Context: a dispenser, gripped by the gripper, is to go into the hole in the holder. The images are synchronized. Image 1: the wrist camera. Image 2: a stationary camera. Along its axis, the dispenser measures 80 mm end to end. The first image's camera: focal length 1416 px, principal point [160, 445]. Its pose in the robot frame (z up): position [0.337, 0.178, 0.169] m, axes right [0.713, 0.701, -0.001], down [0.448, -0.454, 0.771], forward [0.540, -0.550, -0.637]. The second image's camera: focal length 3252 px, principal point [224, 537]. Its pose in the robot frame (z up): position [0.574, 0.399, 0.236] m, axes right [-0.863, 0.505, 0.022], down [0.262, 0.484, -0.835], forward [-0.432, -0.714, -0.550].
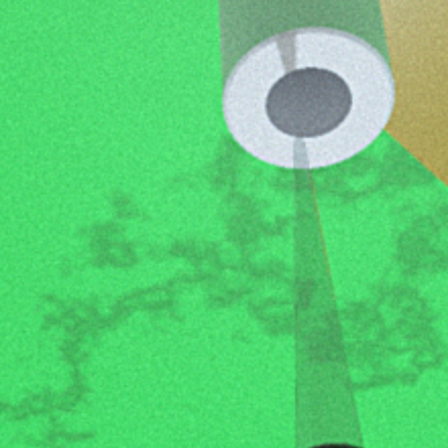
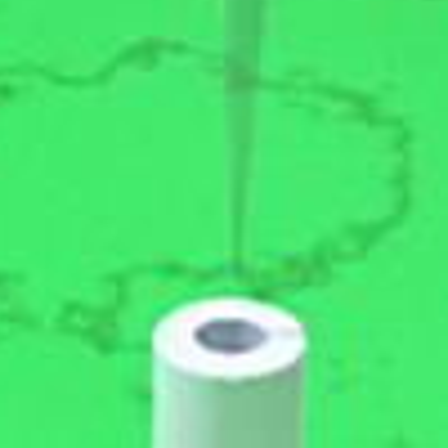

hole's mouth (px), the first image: [308, 103]
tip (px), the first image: [299, 142]
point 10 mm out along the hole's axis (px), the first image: [315, 167]
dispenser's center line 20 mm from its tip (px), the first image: [313, 284]
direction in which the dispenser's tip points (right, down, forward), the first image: [0.00, -0.77, 0.64]
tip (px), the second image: [234, 282]
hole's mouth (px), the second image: [230, 336]
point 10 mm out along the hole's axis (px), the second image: [232, 258]
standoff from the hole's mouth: 6 mm
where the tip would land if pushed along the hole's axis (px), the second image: [233, 330]
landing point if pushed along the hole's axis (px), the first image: [295, 103]

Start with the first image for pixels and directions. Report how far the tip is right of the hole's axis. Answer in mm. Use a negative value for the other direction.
-1

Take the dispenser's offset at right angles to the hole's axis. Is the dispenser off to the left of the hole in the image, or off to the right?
It's off to the left.

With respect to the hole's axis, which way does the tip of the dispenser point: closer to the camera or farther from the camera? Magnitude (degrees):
0°
